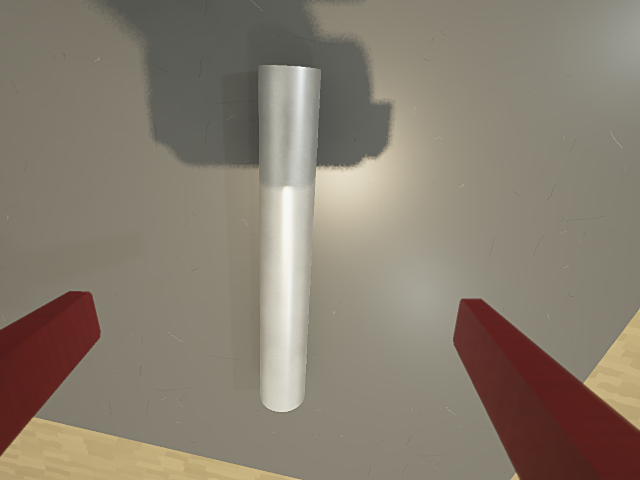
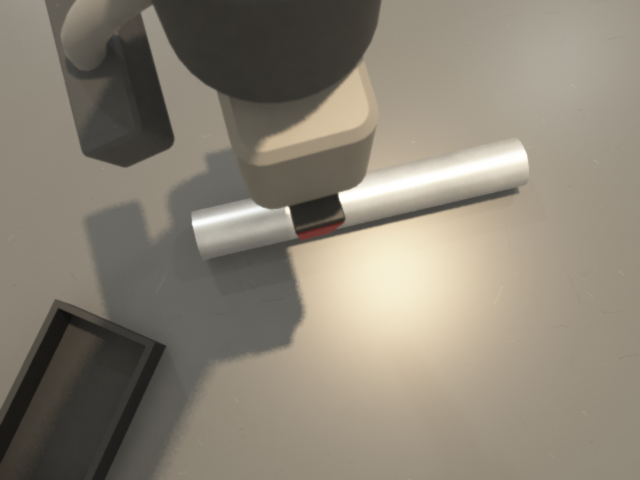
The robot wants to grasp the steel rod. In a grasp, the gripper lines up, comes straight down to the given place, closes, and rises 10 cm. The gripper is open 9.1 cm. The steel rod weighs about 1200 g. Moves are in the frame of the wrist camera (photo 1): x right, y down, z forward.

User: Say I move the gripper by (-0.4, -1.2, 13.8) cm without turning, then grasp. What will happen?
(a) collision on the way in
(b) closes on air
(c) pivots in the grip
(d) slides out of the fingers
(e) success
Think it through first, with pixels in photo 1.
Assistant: Open fingertips: (223, 251) and (368, 253)
Their height above the table: 0.6 cm
Way in: clear.
The fingers overlap it by 2.5 cm from their tips.
Width at the pads: 3.1 cm
Once gripped, the pads press on it head-on.
Weight: about 1200 g
Center of mass: (285, 259), 0.1 cm horizontally from the middle of where it's gripped
The pads can hold that.
Answer: e

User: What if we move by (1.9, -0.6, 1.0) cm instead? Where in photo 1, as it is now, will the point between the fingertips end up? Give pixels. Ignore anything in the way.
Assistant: (347, 287)

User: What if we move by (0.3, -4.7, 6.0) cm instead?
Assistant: (302, 174)
